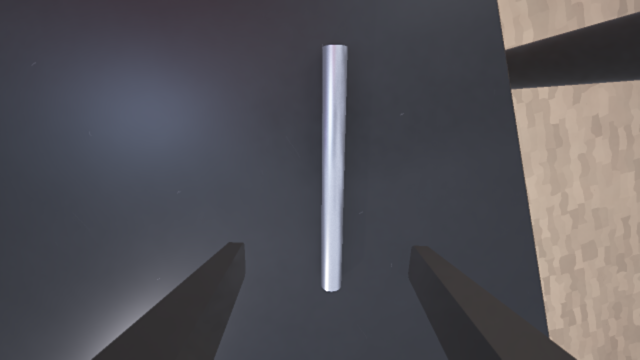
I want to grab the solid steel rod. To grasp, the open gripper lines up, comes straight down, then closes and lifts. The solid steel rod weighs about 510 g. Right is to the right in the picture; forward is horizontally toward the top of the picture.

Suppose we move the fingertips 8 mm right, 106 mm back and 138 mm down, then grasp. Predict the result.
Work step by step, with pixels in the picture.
Open fingertips: [294, 279] and [362, 280]
Their height above the table: 9 mm
Way in: clear.
The fingers overlap it by 11 mm from their tips.
Width at the pads: 19 mm
Once gripped, the pads press on it head-on.
Weight: about 510 g
Center of mass: [332, 179], 103 mm horizontally from the middle of where it's gripped
That's more twist than the pads can resist.
Answer: It swings in the fingers, since they grip too far from its center of mass.

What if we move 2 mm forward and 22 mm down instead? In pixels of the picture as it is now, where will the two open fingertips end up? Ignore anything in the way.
[255, 230] and [395, 233]

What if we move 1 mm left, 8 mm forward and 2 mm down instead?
[243, 238] and [407, 241]

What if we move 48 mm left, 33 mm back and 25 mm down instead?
[169, 288] and [299, 290]

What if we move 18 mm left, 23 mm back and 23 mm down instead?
[224, 273] and [357, 275]
